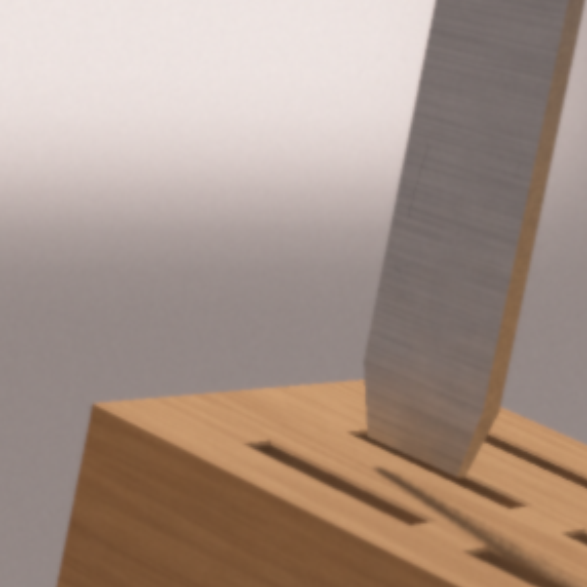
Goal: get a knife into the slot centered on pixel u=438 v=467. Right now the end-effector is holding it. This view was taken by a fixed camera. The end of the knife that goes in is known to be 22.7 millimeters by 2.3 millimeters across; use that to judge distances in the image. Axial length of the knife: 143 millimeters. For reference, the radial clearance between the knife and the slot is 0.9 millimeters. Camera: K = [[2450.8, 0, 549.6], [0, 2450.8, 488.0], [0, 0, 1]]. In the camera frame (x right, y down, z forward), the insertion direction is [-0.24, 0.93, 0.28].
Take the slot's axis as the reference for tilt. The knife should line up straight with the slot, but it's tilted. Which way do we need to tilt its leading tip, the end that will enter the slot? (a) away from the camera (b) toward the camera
a
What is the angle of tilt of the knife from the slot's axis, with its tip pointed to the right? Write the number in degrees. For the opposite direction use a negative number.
+2
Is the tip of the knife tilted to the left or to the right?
The tip is tilted to the right.
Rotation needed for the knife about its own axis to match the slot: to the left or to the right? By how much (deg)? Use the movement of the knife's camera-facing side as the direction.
Right, 15°
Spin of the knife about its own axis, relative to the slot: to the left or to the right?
Left
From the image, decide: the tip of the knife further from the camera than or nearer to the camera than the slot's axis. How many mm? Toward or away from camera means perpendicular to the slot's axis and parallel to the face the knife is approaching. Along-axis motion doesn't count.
Nearer, 10.6 mm
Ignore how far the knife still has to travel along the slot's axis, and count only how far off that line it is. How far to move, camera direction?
10.6 mm away from the camera.
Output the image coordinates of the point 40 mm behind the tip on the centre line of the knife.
(488, 98)
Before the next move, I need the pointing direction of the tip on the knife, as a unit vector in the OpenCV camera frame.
[-0.21, 0.96, 0.18]
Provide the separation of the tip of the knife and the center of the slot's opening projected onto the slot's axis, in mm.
3.8 mm
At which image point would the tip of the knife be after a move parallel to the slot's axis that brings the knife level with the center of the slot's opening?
(407, 488)
